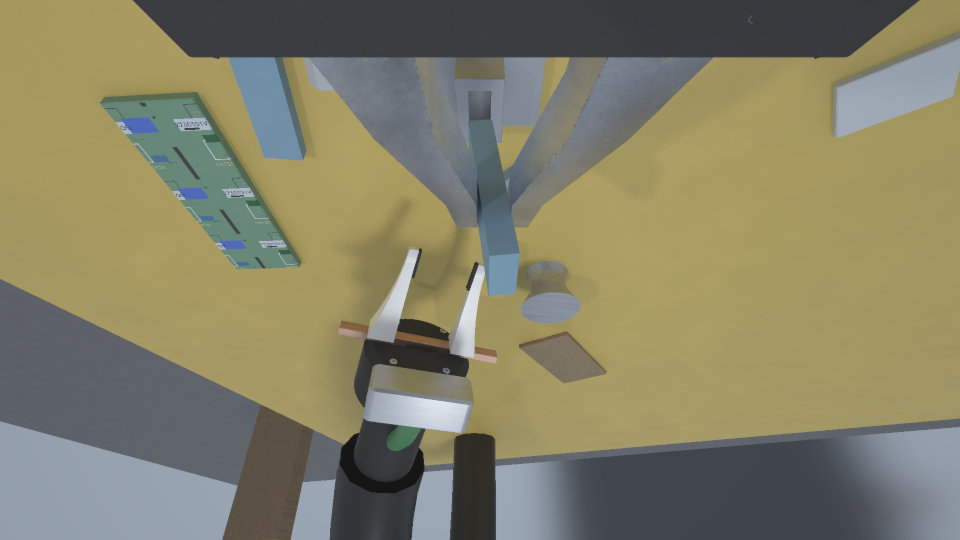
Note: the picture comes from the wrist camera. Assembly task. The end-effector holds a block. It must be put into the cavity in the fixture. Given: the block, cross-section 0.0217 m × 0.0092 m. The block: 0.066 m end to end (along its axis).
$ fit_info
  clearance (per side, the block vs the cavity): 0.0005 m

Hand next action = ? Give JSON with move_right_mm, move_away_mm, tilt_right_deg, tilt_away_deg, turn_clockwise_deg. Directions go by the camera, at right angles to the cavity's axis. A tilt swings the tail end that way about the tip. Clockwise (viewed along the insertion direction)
{"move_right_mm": -0.1, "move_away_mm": 9.9, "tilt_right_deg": -6, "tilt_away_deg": 0, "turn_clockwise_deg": 0}
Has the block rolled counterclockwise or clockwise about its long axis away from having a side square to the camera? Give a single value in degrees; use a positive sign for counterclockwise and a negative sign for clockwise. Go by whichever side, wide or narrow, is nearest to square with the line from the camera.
-8
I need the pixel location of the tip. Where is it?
[480, 143]
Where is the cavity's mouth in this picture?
[479, 113]
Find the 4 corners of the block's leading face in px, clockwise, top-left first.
[468, 120], [492, 118], [490, 163], [469, 165]
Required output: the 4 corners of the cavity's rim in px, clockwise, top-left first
[468, 90], [491, 90], [490, 133], [469, 133]
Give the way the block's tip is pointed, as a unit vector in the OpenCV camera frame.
[-0.11, -0.80, 0.59]
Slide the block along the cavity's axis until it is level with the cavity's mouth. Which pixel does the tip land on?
[480, 94]
